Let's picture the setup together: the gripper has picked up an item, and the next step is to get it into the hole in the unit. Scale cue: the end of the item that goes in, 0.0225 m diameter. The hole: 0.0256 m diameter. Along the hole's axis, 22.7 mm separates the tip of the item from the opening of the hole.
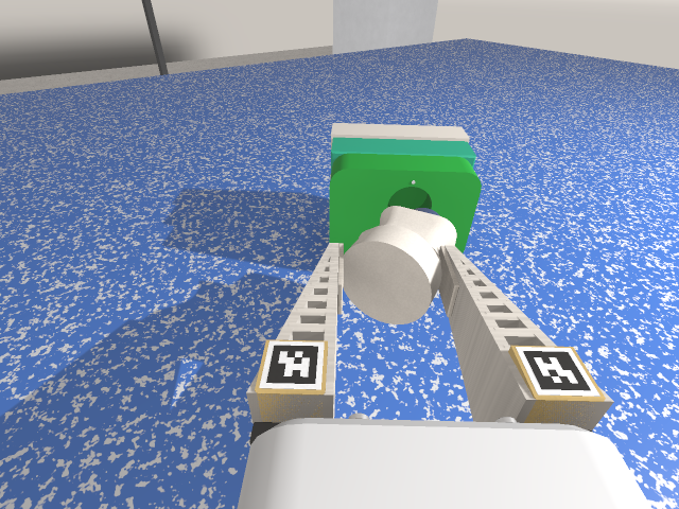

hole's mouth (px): [409, 206]
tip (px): [424, 226]
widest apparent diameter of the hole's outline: 45 px
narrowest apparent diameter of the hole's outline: 38 px
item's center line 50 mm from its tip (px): [389, 275]
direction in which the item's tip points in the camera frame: [0.48, -0.51, 0.72]
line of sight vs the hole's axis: 30°
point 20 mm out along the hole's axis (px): [413, 224]
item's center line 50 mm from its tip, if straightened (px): [441, 288]
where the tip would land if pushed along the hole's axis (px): [419, 205]
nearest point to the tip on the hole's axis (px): [414, 227]
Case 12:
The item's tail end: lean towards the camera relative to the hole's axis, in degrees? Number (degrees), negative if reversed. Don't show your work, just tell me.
+12
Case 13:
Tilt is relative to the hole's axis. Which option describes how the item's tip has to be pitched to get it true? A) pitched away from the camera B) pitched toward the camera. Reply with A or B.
B
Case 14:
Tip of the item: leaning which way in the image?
Right
